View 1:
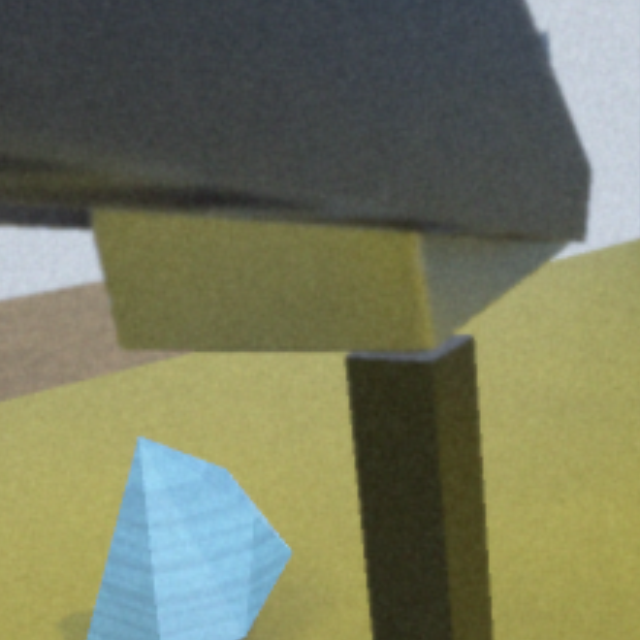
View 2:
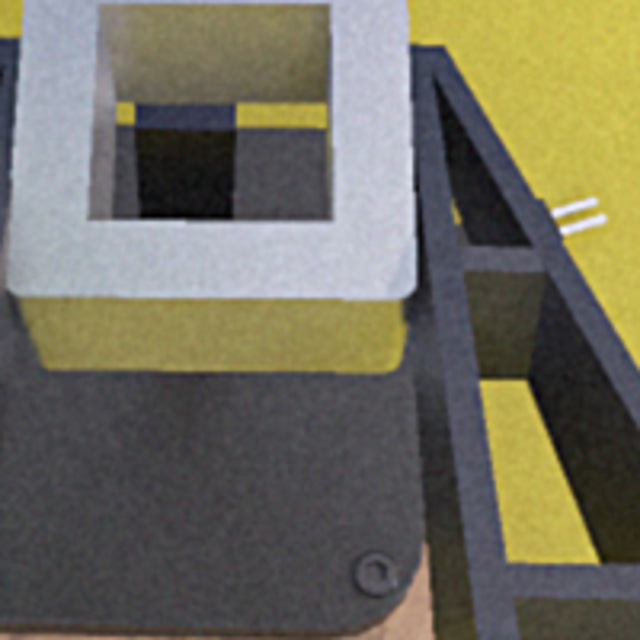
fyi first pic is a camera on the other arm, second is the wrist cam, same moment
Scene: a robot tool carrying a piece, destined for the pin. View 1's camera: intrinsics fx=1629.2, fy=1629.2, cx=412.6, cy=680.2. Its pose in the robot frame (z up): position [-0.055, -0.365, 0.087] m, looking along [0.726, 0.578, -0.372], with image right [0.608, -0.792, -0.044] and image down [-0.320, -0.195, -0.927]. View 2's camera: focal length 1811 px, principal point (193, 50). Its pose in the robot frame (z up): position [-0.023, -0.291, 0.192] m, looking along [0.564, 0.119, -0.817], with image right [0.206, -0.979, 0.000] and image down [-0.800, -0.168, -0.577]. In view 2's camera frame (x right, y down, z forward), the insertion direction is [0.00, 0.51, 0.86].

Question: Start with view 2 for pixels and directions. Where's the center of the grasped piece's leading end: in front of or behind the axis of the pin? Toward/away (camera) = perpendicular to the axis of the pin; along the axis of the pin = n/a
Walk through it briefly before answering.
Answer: View 2: leading end at (219, 200), pin at (186, 84)
View 1: leading end at (351, 296), pin at (410, 345)
Let g be the gap along the axis, d the offset away from view 2's camera, and s the offset to the right in view 2
s ≈ 2.8 mm
In view 2 it looks -9.3 mm out along the axis: 0.5 g + 0.87 d - 0.02 s = -9.3
In view 1 it looks 4.3 mm out along the axis: 0.97 g + 0.22 d - 0.11 s = 4.3
Solving: g = 8.2 mm, d = -15.4 mm
Answer: In front
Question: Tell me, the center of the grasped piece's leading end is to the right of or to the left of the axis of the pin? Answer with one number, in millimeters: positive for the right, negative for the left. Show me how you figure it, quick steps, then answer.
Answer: Leading end at (219, 200), pin at (186, 84)
Gap along the axis ≈ 8.2 mm
Pushed straight on, it lands at (218, 244)
Its miss has a component of 32.7 px to the right
Scale that way ≈ 11.62 px/mm
Offset = 32.7 / 11.62 = 2.8 mm
Answer: 2.8
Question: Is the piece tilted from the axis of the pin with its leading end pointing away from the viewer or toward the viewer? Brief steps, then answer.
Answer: If it were straight, the piece would be seen about 26° from end-on
It's seen about 22° from end-on
Its tail end leans 26 - 22 = 4° toward the viewer, so its leading end points away from the viewer
Answer: Away
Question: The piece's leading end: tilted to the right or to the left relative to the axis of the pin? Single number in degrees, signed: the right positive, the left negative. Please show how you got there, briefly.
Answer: Leading end at (219, 200)
10 mm back along its center line: (215, 150)
If it were straight, that would be at (221, 141)
The difference has a component of 5.3 px to the left
At about 13.31 px/mm, that's 5.3 / 13.31 = 0.4 mm
Its tail end leans asin(0.4 / 10) = 2° that way, so its leading end points to the right
Answer: 2
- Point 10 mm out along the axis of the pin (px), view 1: (401, 235)
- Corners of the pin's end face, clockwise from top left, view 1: (344, 356), (389, 331), (474, 335), (432, 360)
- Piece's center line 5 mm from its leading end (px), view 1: (340, 235)
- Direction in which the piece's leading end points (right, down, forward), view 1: [0.14, 0.87, 0.47]
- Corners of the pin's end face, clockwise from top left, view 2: (137, 39), (237, 41), (236, 129), (133, 127)
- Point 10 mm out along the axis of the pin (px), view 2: (185, 24)
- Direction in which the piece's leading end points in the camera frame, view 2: [0.04, 0.45, 0.89]
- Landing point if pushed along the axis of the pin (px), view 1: (360, 394)
